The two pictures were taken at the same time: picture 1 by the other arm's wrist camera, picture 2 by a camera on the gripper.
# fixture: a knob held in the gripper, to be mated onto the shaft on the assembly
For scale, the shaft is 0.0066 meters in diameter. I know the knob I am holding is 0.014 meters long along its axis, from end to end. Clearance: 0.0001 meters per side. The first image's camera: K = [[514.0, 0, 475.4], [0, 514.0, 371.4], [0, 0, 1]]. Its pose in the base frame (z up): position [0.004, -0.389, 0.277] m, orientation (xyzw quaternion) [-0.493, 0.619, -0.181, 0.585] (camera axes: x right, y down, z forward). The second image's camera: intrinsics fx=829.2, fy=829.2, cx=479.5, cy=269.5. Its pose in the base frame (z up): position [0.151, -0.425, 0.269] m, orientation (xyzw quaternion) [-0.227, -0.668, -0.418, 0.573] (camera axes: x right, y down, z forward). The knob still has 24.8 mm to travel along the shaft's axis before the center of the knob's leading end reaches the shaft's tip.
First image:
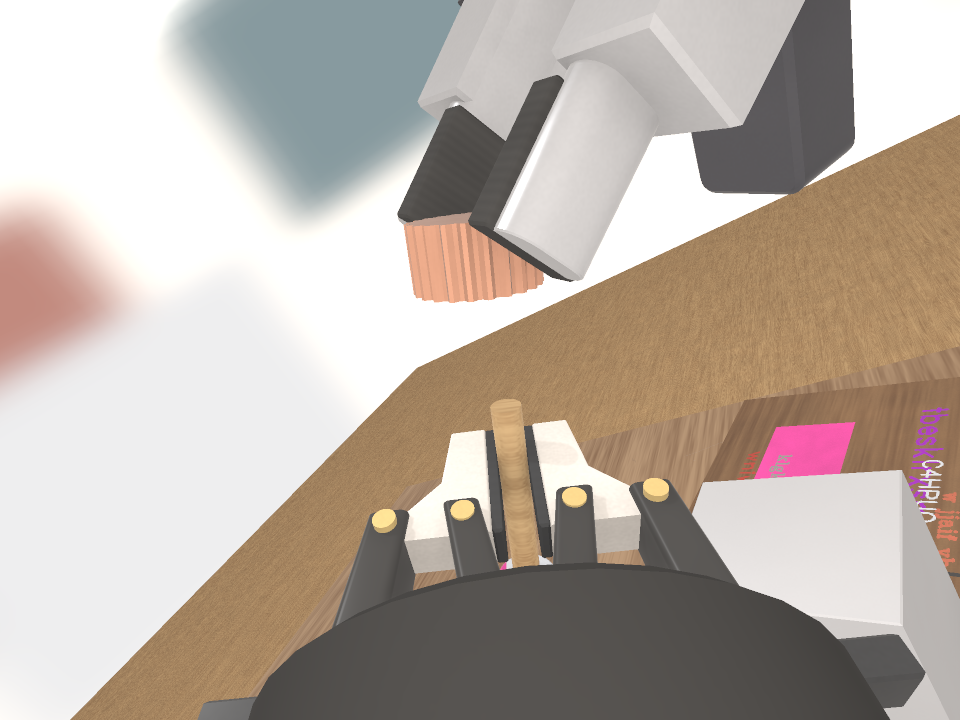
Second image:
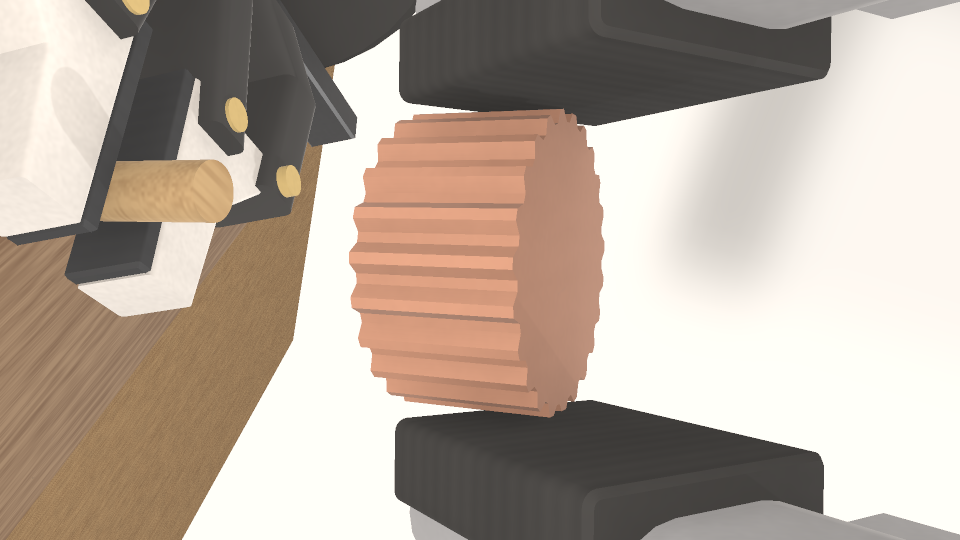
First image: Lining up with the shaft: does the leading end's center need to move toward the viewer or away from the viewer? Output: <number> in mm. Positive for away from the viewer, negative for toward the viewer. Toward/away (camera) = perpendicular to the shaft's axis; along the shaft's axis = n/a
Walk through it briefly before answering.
The first image: leading end at [478, 286], shaft at [505, 405]
The second image: leading end at [424, 258], shaft at [213, 191]
Let g be the gap along the axis, d the offset away from the first image's camera, and s the offset to the right in the first image
s ≈ -2.3 mm
In the first image it looks 24.8 mm out along the axis: 0.9 g + 0.44 d + 0.01 s = 24.8
In the second image it looks 6.3 mm across the axis (down is positive): 0.84 d - 0.55 s = 6.3
Solving: g = 24.7 mm, d = 6.0 mm
Answer: -6.0
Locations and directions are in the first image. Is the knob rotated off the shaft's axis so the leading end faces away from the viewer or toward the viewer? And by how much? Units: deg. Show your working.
If it were straight, the knob would be seen about 77° from end-on
It's seen about 79° from end-on
Its back end leans 79 - 77 = 2° away from the viewer, so its leading end points toward the viewer
Answer: 2° toward
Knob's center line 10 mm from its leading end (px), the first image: [473, 236]
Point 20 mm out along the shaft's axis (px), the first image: [494, 315]
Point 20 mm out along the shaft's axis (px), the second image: [384, 191]
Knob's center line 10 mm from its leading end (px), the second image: [525, 262]
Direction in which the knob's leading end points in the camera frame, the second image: [-0.92, -0.04, 0.39]
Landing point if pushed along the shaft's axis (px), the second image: [207, 252]
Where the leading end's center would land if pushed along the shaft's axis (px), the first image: [493, 395]
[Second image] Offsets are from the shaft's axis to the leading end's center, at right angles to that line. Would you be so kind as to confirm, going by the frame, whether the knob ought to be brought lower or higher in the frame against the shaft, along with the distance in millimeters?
Higher, 6.4 mm
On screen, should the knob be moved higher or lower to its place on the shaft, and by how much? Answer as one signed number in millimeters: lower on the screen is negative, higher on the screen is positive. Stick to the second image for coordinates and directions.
+6.4 mm
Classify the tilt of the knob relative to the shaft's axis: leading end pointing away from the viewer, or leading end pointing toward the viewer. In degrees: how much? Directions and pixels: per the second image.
2° away
